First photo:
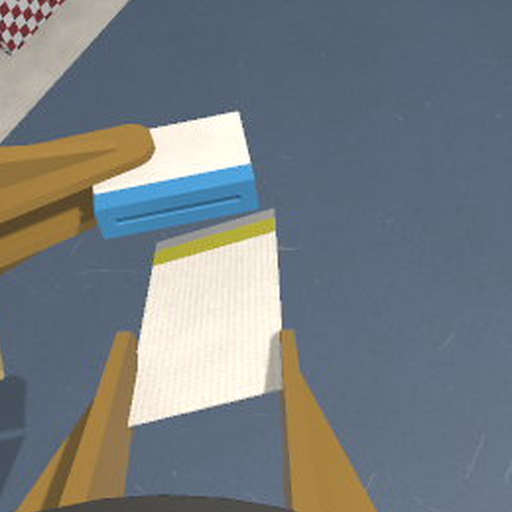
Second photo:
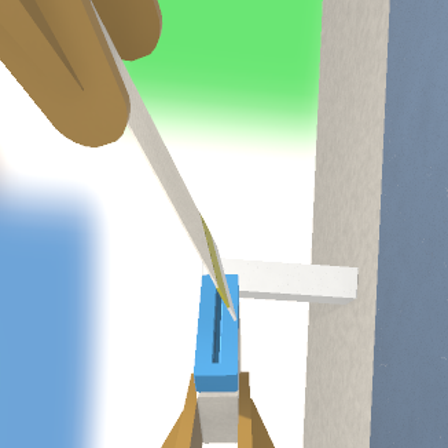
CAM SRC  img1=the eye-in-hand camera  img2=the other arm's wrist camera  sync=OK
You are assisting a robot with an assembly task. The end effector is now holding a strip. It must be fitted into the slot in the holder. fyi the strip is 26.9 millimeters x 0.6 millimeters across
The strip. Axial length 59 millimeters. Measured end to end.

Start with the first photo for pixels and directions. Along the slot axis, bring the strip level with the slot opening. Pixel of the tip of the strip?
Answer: (211, 209)
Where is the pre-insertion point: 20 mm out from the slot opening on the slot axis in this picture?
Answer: (188, 279)
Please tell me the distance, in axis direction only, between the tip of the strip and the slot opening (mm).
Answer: 5 mm
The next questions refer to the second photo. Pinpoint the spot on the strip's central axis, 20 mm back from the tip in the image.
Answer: (187, 209)
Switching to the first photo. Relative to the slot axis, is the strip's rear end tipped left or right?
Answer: left
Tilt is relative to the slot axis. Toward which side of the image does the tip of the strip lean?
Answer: Right
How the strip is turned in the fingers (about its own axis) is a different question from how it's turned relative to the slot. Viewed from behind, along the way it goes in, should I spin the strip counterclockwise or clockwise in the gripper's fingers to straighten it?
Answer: clockwise
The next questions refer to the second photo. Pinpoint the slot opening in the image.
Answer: (218, 320)
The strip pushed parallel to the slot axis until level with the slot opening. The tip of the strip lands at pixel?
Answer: (226, 299)
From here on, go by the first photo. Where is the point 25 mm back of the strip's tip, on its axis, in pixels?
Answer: (210, 289)
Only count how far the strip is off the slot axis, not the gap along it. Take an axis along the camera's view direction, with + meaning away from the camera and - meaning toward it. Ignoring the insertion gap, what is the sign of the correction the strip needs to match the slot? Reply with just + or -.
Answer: -
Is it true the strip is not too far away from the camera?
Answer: No
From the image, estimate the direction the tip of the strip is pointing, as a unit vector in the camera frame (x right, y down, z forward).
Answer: [0.01, -0.63, 0.78]
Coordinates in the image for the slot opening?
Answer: (177, 210)
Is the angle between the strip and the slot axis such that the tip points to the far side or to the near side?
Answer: far side
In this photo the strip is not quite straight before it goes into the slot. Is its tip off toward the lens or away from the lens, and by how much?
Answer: Away from the lens, 18.7°
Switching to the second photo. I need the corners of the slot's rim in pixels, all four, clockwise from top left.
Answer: (217, 283), (222, 283), (218, 362), (212, 362)
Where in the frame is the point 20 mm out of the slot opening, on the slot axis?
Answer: (211, 241)
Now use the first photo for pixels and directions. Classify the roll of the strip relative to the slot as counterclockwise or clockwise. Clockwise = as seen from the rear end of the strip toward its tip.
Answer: counterclockwise
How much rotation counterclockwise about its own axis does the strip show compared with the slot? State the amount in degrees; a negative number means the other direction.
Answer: 10.1
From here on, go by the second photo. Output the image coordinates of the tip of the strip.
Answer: (225, 281)
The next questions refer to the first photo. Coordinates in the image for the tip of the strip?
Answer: (214, 226)
